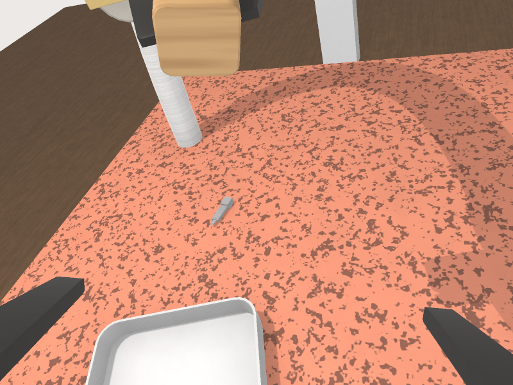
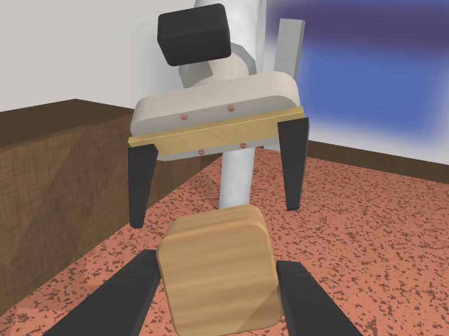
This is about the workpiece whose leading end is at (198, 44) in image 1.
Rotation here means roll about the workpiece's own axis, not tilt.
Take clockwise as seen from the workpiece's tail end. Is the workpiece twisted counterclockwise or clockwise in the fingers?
counterclockwise
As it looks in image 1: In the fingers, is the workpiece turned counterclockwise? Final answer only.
no
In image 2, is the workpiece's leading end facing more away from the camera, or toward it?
away
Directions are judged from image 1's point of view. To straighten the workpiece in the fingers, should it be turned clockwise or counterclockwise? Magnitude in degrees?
counterclockwise, 16°
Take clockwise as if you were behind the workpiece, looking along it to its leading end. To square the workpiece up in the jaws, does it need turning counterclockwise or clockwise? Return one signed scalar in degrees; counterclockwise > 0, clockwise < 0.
-16
